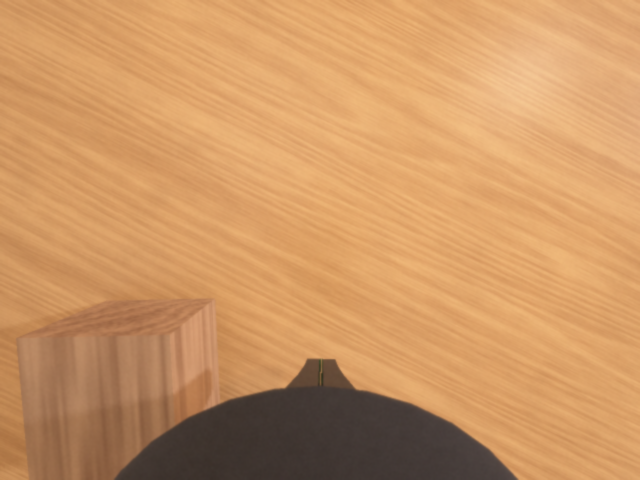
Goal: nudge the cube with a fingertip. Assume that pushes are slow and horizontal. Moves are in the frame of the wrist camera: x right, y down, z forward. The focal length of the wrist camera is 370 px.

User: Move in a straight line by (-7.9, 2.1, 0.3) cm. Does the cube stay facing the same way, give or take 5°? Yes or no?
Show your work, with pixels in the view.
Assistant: The push goes from (321, 368) to (122, 420).
In the view, it goes mostly left.
The center of mass is at (136, 376). Projected to the push's height, it's at (124, 388).
The push's line passes below the center of mass.
Pushing left, below the center of mass, turns it clockwise.
Answer: No

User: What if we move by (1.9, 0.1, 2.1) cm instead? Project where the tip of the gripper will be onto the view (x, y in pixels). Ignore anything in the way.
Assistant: (364, 354)
